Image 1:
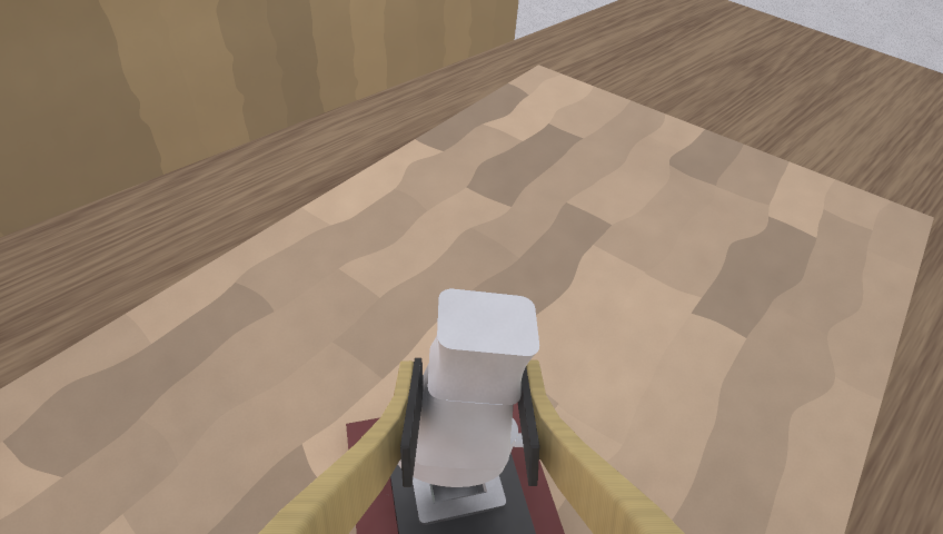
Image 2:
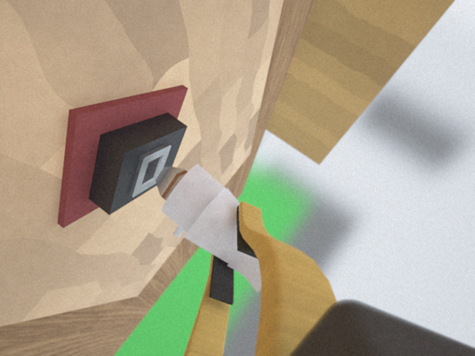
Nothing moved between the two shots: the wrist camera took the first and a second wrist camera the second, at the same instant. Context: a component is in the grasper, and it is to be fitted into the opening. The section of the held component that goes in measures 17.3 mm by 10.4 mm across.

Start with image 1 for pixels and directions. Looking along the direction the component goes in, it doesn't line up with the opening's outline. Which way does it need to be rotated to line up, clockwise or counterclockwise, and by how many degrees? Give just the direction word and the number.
counterclockwise 13

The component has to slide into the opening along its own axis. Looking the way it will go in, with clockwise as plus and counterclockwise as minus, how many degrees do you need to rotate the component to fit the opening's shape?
-13°

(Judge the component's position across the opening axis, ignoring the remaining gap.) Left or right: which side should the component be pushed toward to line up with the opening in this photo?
right

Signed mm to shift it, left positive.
-4.0 mm

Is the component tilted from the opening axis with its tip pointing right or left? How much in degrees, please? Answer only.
6 deg left

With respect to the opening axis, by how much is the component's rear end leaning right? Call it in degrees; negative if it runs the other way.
+6

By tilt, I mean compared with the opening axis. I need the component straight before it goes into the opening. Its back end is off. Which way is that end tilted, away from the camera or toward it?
Away from the camera.

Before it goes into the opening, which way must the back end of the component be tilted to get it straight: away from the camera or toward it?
The back end must be tilted 2° toward the camera.

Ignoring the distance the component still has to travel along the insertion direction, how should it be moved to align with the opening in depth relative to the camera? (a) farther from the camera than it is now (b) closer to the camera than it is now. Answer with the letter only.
a

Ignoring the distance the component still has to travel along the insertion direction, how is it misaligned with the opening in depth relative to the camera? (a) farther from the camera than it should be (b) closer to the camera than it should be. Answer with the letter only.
b

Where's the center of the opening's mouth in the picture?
(456, 481)

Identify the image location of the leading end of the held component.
(445, 477)

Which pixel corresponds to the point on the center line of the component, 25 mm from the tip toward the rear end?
(455, 440)

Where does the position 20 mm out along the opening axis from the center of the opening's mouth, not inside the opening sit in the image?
(459, 454)

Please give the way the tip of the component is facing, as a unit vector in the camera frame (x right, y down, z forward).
[-0.16, 0.71, 0.68]

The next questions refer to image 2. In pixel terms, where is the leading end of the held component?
(162, 173)

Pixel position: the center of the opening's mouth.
(151, 171)

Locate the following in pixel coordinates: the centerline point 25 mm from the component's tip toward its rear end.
(194, 201)

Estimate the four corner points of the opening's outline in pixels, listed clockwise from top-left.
(149, 163), (161, 156), (154, 178), (142, 185)

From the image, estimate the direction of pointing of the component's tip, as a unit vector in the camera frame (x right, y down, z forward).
[-0.76, -0.64, 0.10]

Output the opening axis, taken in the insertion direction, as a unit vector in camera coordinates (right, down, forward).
[-0.81, -0.57, 0.15]

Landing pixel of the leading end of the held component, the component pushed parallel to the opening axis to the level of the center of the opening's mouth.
(152, 166)

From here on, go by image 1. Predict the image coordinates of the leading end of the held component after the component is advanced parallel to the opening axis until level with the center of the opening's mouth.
(445, 486)

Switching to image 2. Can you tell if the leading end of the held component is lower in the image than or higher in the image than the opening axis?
Higher

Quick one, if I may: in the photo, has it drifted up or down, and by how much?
Up, 2.6 mm
